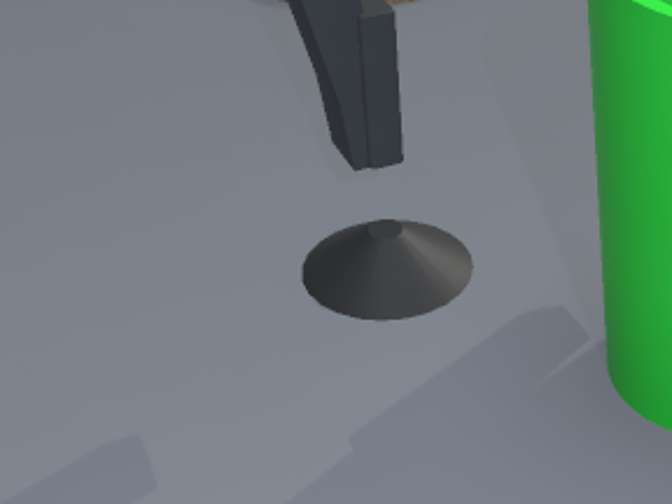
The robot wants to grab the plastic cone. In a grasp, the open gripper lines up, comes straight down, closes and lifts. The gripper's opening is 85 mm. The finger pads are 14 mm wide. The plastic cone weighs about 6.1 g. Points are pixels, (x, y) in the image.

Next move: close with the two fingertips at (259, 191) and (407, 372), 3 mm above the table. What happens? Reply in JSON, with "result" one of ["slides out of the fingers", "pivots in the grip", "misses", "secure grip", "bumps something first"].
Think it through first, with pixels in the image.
Way in: clear.
The fingers overlap it by 5 mm from their tips.
They meet a corner or a slope.
That's too steep for friction to hold.
Answer: {"result": "slides out of the fingers"}
